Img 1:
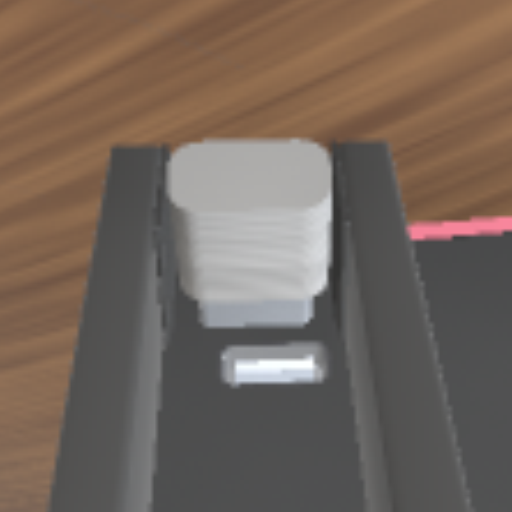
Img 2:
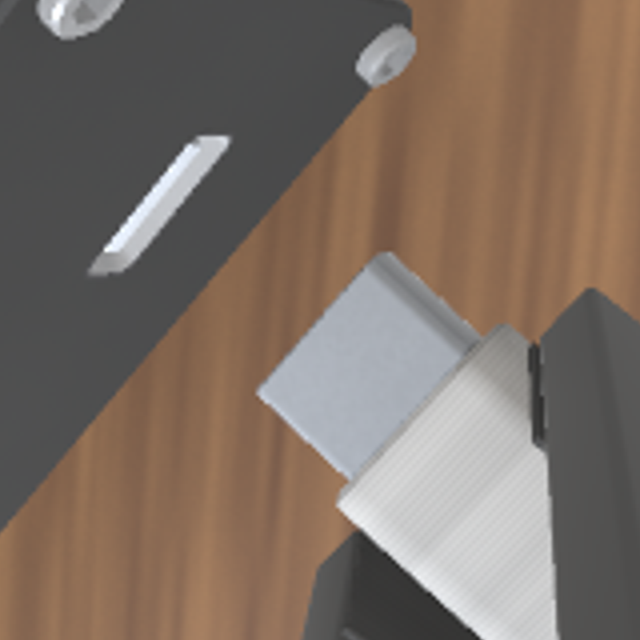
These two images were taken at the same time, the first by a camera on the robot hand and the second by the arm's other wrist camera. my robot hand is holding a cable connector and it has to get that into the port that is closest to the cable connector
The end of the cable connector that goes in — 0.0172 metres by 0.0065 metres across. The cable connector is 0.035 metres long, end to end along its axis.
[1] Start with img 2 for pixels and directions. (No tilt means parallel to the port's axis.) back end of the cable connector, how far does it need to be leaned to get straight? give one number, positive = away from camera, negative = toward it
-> -9°

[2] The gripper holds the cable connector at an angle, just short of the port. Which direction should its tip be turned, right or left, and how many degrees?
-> Right, 4 degrees

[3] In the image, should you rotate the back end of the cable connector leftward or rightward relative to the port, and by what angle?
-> Leftward, 4°

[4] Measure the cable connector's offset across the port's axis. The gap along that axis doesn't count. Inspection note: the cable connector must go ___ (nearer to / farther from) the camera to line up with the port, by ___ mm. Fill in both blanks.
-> Nearer to, 2 mm

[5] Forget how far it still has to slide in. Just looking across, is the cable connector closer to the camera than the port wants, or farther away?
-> farther away

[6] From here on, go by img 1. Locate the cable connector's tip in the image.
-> (255, 309)

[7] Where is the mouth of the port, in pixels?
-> (274, 363)

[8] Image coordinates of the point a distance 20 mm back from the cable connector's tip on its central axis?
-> (252, 238)

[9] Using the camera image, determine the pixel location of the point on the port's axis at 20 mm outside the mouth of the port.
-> (275, 322)

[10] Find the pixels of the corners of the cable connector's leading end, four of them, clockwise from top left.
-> (201, 294), (308, 291), (310, 324), (200, 327)

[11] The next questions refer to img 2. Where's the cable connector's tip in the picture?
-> (321, 321)

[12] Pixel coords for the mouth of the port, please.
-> (159, 206)

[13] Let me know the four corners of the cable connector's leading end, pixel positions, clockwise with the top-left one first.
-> (370, 258), (390, 247), (276, 379), (251, 394)

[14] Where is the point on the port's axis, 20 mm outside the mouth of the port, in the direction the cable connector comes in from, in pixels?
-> (297, 362)

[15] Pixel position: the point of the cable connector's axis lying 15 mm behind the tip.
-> (443, 434)

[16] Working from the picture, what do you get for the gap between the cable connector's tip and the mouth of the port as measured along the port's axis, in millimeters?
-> 18

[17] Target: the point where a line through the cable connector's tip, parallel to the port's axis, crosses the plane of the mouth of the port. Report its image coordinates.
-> (195, 182)

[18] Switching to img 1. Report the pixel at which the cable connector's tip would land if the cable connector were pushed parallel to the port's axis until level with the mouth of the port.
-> (256, 348)

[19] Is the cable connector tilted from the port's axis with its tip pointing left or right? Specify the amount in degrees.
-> 1° right
